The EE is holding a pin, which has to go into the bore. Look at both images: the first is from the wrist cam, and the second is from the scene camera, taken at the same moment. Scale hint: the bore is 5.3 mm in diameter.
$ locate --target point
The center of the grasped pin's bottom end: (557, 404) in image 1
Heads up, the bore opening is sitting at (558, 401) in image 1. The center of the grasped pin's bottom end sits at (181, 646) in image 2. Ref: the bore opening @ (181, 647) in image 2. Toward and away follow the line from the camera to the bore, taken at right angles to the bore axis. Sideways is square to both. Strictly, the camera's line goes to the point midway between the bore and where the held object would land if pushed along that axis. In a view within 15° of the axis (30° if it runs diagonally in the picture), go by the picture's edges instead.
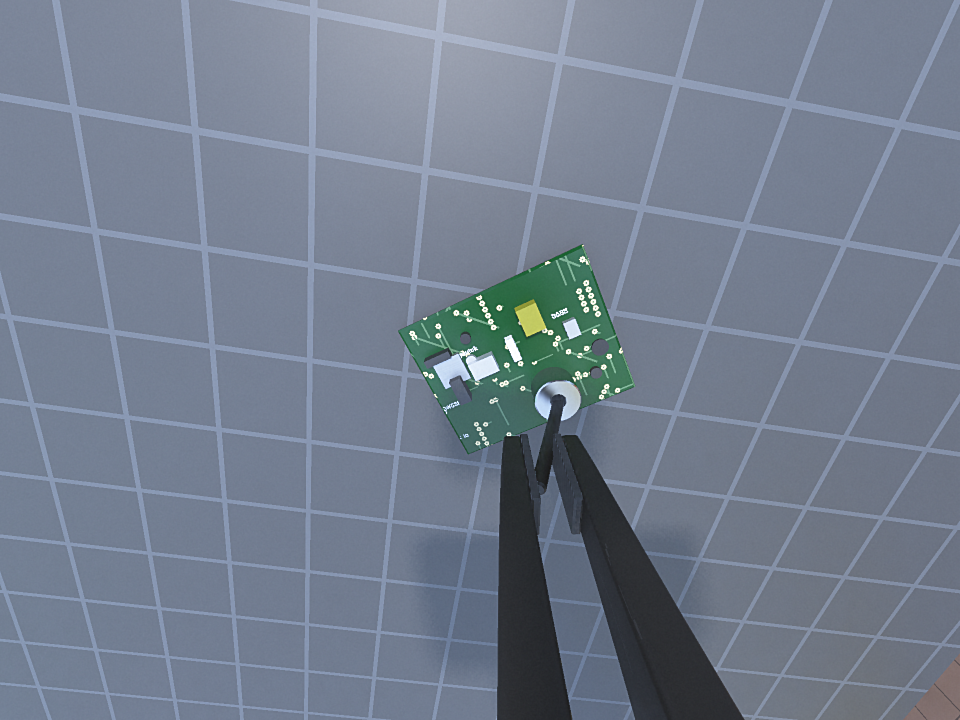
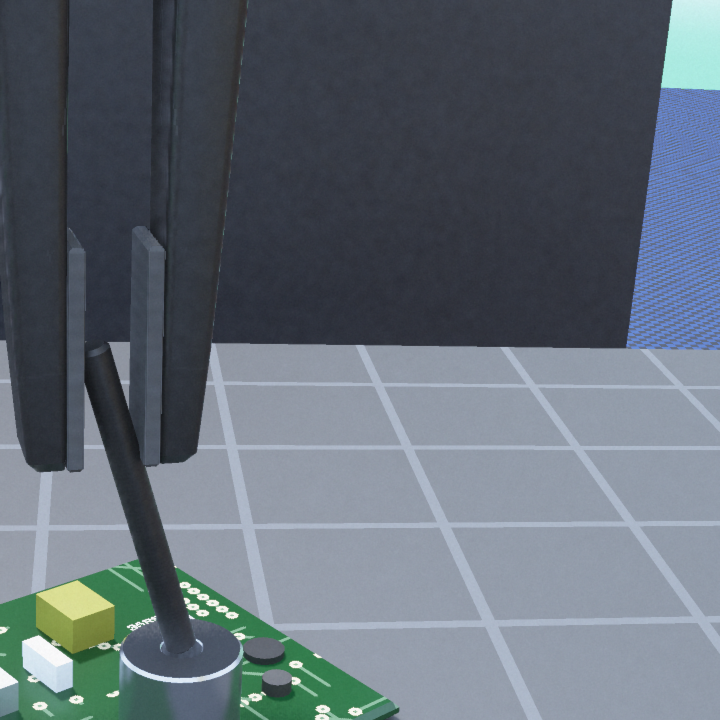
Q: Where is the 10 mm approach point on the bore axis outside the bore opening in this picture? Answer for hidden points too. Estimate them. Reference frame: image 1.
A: (564, 416)

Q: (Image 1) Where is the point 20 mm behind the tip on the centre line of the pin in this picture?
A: (550, 436)

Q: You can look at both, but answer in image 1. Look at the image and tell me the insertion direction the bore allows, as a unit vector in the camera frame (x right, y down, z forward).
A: [0.00, -0.36, 0.93]

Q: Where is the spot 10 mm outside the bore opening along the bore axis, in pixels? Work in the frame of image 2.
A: (184, 577)

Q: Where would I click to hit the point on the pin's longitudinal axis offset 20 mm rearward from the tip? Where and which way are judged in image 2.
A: (142, 516)

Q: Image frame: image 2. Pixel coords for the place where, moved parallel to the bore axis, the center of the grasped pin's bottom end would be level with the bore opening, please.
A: (181, 650)

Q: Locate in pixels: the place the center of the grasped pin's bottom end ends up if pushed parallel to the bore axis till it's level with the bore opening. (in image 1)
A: (557, 403)

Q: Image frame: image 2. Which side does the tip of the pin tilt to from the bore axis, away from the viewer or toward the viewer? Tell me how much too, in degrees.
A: Away, 6 degrees

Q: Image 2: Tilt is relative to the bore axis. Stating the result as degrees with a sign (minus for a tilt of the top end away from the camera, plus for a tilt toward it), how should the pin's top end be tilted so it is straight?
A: -6°

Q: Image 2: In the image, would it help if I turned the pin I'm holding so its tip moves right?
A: No

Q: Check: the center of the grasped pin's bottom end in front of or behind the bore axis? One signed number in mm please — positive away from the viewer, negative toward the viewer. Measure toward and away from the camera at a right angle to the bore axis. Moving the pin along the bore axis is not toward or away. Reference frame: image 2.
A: -1

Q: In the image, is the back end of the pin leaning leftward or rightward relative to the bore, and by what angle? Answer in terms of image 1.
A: Leftward, 16°

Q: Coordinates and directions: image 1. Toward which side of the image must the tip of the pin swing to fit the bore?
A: Left
